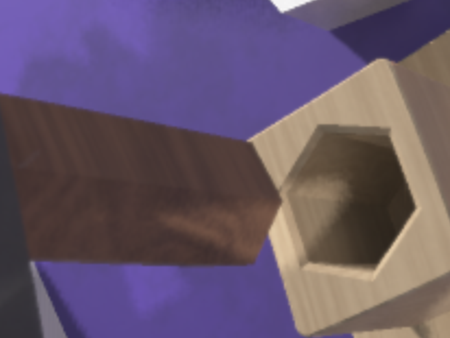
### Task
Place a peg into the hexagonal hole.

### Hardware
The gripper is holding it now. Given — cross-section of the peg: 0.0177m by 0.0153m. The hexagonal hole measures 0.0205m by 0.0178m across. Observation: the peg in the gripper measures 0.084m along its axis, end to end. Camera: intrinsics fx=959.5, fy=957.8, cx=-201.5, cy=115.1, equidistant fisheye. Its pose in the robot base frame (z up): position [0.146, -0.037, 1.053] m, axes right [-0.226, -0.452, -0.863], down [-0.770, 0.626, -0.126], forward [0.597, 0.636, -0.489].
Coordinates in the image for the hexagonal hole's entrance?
(346, 200)

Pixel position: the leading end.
(225, 205)

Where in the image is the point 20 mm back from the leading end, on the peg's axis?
(125, 194)

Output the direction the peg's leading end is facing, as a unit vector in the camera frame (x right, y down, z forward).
[0.86, 0.13, 0.49]

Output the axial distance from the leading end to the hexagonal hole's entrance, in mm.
14.2

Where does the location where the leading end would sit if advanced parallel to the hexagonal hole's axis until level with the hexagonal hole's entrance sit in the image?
(281, 211)

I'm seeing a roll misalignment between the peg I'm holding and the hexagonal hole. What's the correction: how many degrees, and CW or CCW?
9.7° CW

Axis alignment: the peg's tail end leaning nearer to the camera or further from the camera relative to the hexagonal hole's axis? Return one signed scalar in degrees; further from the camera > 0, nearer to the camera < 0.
0.0

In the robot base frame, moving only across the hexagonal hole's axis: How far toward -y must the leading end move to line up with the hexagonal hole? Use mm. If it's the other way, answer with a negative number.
+9.3

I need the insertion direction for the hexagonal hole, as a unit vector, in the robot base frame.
[0.00, 0.00, -1.00]

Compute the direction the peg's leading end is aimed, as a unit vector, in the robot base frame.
[0.00, 0.00, -1.00]

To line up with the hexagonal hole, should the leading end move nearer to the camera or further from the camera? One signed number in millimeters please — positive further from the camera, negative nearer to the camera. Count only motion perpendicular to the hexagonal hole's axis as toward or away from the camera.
-10.1

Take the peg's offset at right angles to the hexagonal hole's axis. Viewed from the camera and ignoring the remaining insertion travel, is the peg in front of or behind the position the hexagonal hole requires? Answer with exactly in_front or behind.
behind

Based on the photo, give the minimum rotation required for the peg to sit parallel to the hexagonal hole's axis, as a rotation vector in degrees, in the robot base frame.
[0, 0, 0]

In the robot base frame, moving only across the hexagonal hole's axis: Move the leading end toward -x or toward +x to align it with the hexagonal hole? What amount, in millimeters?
4.8 mm -x

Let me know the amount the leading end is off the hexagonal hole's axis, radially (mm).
10.4
